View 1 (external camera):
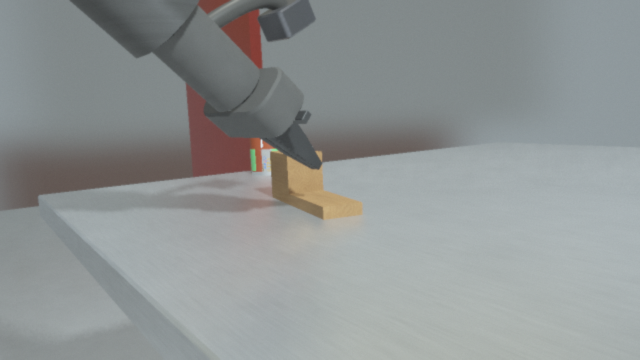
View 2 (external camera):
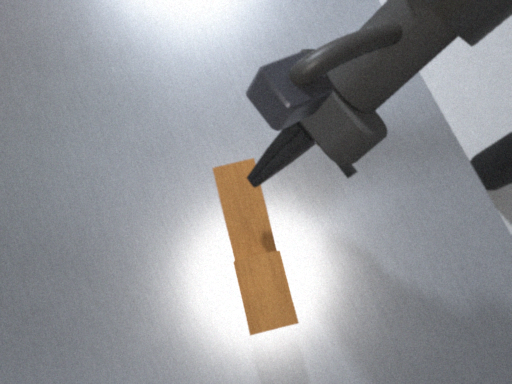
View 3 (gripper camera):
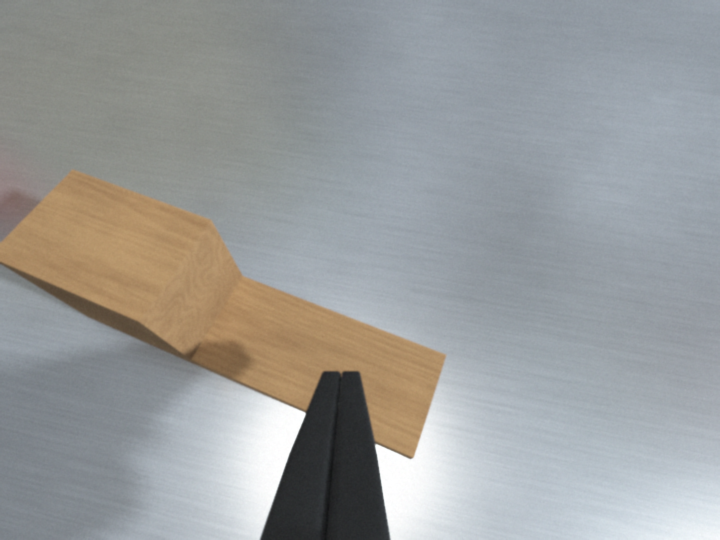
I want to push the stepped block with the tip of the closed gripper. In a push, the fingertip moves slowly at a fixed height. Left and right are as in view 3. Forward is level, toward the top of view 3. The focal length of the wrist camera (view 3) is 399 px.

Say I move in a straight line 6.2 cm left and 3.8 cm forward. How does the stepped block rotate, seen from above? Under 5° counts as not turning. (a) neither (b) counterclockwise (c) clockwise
a

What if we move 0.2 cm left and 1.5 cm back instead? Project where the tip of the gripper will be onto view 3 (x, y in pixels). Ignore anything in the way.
[334, 435]
